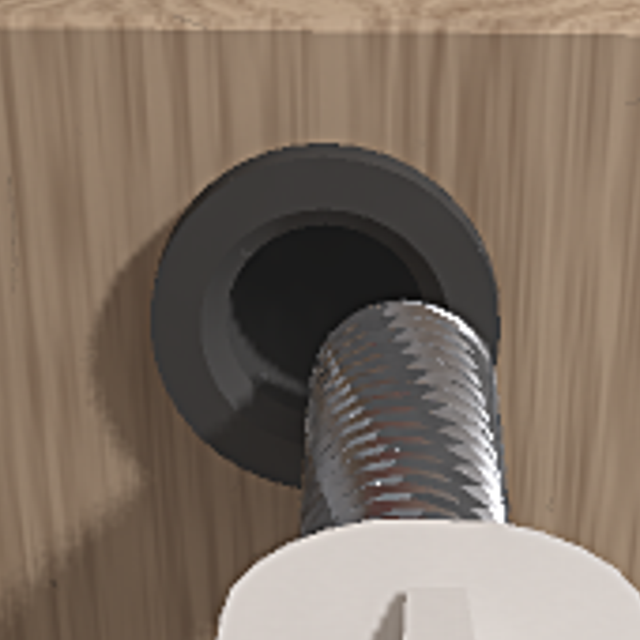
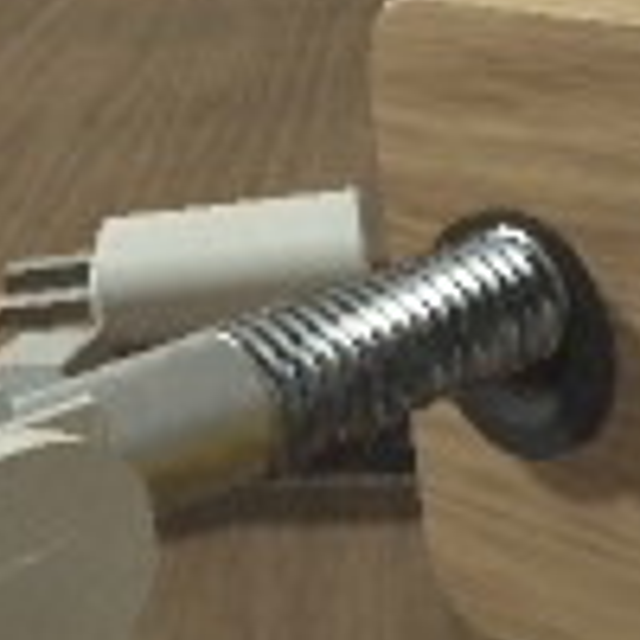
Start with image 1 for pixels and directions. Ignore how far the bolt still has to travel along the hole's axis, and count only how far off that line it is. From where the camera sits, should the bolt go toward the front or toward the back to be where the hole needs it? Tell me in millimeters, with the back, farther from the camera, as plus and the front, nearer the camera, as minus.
-4.2 mm
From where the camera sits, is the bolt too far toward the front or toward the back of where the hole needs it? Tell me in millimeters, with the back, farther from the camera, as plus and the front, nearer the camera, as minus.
+4.2 mm
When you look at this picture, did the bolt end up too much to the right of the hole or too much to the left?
right
